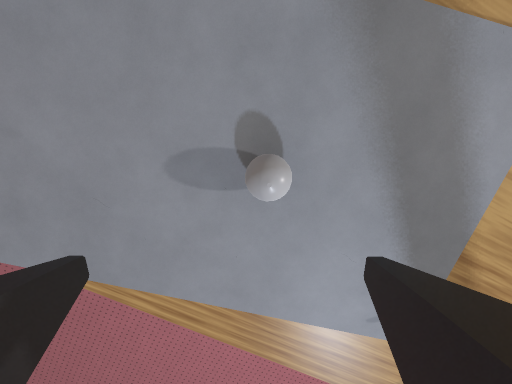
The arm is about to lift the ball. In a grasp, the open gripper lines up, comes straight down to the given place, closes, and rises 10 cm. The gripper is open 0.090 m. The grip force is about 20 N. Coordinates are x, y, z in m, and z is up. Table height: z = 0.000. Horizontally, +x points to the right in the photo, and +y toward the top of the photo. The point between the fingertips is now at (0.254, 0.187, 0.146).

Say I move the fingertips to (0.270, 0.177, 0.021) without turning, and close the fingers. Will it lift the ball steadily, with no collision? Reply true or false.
true

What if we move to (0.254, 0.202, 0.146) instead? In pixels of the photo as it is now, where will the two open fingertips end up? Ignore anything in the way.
(77, 224) and (371, 225)
